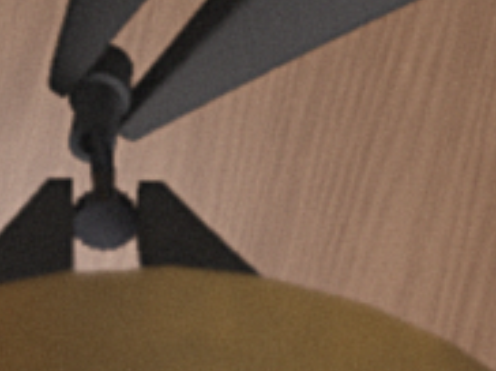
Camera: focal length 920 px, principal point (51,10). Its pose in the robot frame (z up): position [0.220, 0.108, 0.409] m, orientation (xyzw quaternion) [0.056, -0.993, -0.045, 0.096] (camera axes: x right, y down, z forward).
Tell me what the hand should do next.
Tilt the held screw's back end 6° left, pivoting on its tip. Move the held screw 1 mm left and 2 mm to the far side. Then slide it straight in.
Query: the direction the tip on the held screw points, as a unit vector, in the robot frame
[-0.14, -0.42, -0.90]
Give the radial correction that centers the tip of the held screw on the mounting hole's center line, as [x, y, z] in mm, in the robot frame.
[1.3, 1.6, -1.1]
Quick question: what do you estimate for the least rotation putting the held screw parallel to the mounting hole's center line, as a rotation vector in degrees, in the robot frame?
[-1, 6, -3]
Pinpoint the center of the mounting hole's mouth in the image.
(91,144)
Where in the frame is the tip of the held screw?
(101,139)
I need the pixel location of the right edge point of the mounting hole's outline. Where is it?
(106,146)
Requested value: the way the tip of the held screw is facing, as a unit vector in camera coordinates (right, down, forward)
[0.02, -0.49, 0.87]
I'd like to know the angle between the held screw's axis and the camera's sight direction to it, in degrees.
37°
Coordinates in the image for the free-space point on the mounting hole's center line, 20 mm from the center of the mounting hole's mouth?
(78,226)
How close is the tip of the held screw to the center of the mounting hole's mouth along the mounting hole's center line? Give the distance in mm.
1 mm
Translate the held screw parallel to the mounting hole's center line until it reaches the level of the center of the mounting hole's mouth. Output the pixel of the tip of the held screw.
(102,137)
